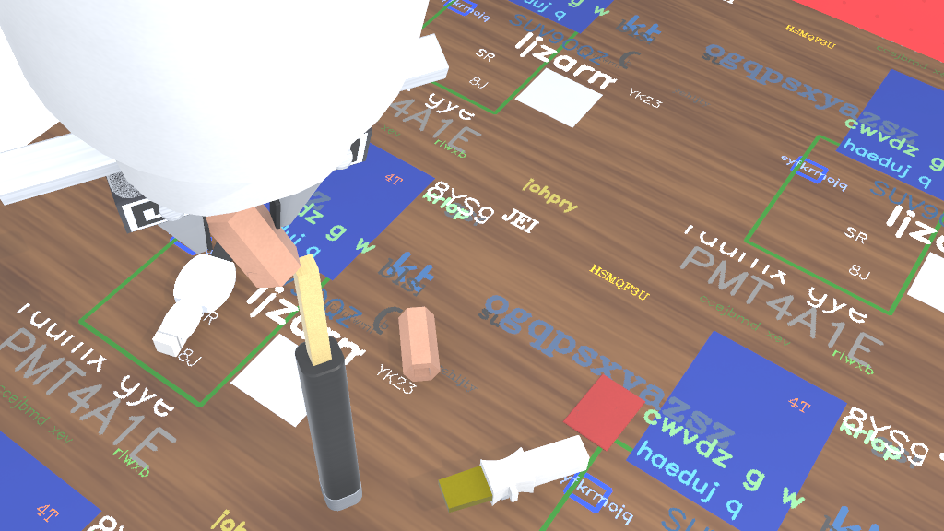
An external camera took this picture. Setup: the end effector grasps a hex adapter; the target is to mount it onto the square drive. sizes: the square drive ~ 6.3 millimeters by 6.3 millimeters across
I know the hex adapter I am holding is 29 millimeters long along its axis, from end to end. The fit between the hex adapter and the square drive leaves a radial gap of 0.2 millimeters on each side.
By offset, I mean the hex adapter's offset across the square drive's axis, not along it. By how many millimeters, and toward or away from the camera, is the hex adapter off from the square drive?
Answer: 2.2 mm toward the camera.
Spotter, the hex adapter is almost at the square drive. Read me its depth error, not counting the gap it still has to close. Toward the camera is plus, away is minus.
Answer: +2.2 mm
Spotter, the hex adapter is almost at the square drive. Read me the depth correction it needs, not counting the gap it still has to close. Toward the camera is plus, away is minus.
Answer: -2.2 mm
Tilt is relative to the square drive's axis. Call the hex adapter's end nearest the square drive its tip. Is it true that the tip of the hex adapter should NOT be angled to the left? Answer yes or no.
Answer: no
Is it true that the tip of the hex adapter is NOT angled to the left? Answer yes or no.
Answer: yes
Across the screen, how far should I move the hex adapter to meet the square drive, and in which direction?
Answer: 7.6 mm to the right
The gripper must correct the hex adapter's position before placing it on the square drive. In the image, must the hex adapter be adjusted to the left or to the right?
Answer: To the right
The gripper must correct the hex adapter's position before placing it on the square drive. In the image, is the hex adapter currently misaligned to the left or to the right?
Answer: To the left
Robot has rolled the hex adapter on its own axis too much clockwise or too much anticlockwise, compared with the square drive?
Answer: clockwise
